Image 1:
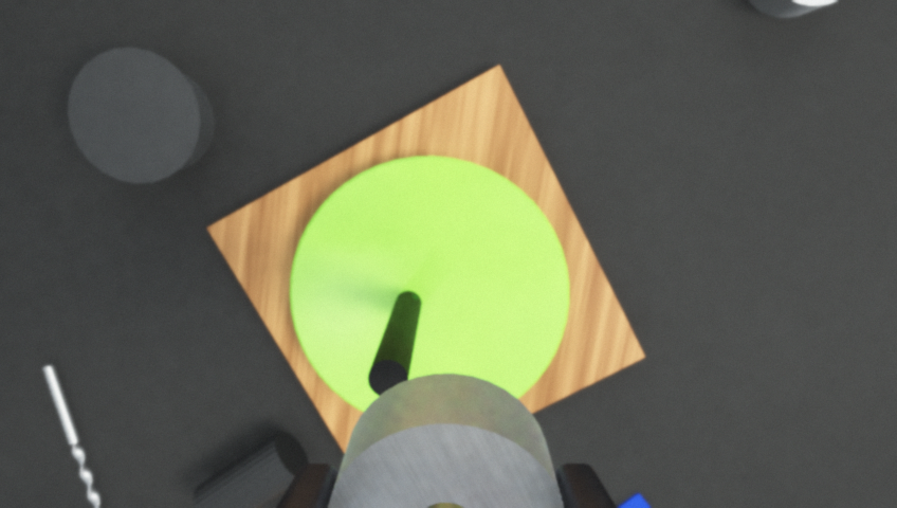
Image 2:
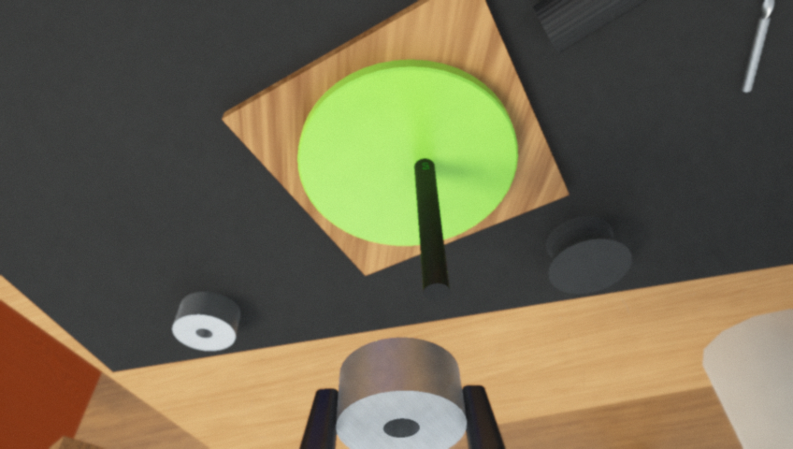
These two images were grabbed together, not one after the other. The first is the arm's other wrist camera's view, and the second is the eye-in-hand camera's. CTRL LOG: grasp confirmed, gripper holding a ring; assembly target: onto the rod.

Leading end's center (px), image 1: (447, 465)
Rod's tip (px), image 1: (387, 379)
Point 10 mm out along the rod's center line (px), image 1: (382, 399)
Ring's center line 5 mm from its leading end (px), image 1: (446, 486)
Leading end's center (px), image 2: (399, 374)
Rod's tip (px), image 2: (436, 292)
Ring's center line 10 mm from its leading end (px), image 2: (400, 410)
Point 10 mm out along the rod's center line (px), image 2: (439, 320)
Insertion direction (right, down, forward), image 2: [-0.02, -0.70, 0.71]
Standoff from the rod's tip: 28.1 mm
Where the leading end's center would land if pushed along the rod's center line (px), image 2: (396, 287)
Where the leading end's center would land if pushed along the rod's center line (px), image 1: (447, 391)

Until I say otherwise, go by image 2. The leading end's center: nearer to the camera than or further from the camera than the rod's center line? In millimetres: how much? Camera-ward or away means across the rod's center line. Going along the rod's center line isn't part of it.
3.1 mm nearer

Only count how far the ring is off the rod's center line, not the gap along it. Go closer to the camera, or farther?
Farther.

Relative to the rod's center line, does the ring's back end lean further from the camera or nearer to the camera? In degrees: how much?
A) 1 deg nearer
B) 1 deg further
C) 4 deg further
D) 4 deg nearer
D

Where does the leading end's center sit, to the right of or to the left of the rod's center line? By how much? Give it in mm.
11.3 mm left

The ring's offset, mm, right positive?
-11.3 mm

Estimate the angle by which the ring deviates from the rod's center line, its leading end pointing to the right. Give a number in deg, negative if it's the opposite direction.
-1

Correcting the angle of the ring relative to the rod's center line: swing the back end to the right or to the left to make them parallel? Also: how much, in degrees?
1 deg left
